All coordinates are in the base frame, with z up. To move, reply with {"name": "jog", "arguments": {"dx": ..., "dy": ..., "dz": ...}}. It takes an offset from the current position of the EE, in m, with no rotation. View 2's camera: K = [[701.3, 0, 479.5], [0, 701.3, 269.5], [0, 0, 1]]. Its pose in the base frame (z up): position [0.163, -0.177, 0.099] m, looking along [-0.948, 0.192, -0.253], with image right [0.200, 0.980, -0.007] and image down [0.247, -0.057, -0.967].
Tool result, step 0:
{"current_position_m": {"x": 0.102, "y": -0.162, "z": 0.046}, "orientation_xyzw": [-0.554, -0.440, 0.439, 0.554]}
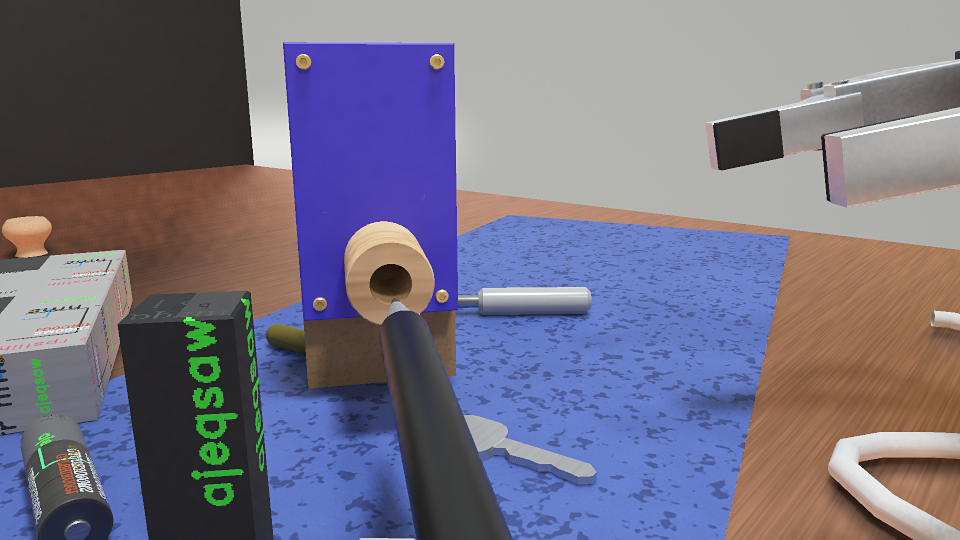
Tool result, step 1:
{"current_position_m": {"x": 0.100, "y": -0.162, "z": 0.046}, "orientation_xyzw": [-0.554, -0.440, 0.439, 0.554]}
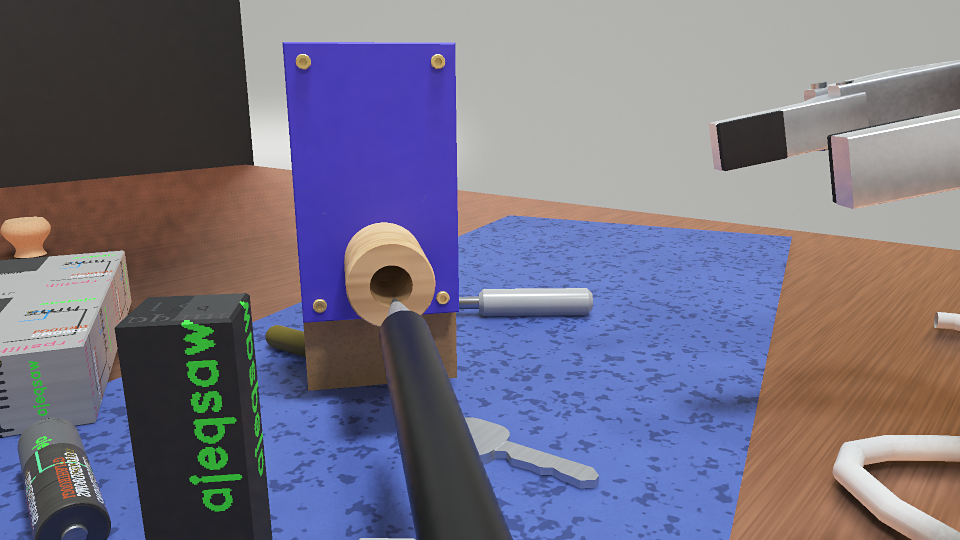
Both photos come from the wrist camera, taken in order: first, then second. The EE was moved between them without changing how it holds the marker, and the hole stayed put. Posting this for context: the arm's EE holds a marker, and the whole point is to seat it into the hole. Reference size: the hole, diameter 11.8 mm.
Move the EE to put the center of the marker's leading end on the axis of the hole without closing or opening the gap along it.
{"name": "jog", "arguments": {"dx": 0.000, "dy": 0.000, "dz": 0.000}}
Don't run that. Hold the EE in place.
{"name": "jog", "arguments": {"dx": 0.000, "dy": 0.000, "dz": 0.000}}
